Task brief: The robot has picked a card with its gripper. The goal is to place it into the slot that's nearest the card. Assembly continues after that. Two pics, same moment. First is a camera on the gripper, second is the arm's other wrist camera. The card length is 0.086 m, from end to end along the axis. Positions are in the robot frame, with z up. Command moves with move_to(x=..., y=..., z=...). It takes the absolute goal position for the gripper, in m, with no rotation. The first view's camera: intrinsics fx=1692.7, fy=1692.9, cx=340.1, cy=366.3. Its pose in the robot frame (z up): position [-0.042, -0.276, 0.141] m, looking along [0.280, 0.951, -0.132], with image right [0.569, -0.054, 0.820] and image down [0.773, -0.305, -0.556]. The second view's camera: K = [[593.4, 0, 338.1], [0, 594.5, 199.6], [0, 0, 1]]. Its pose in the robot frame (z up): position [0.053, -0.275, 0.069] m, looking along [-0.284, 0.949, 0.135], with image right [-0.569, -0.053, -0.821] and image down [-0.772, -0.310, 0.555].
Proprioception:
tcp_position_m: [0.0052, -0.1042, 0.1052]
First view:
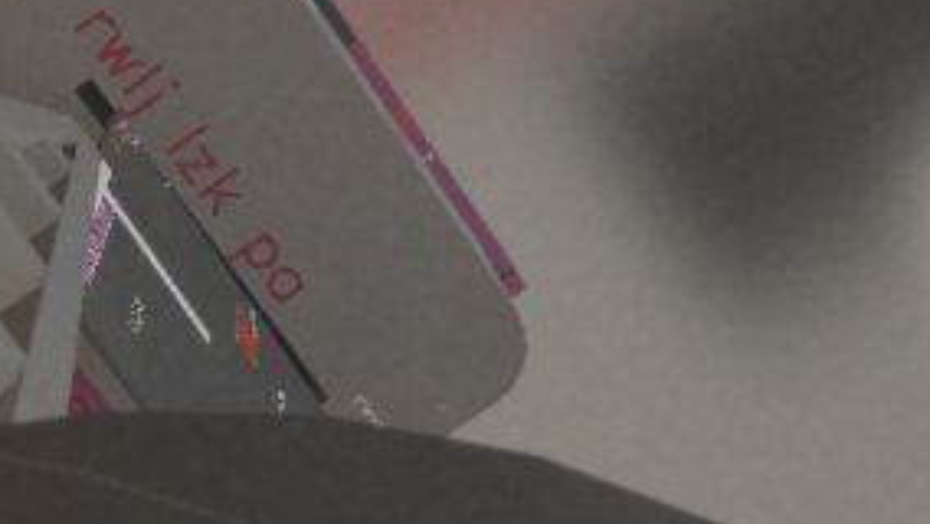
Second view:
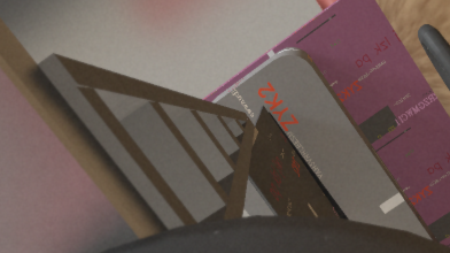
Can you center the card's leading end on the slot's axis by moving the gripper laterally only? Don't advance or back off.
move_to(x=0.0008, y=-0.1042, z=0.1049)
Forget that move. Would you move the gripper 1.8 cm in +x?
move_to(x=0.0232, y=-0.1042, z=0.1052)
